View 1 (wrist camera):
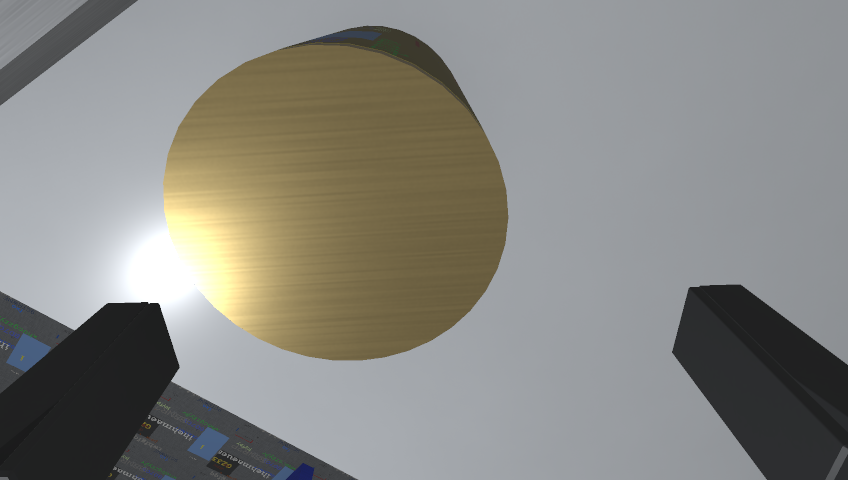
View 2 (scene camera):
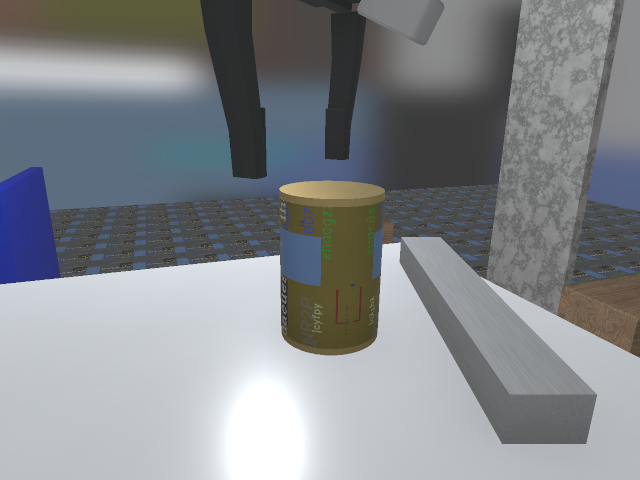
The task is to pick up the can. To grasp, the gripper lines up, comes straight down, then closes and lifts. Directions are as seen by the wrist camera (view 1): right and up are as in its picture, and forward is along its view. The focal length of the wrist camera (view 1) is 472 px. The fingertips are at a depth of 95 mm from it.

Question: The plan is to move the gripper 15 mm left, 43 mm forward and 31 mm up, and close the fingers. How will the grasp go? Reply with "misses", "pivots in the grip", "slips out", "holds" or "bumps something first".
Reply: holds
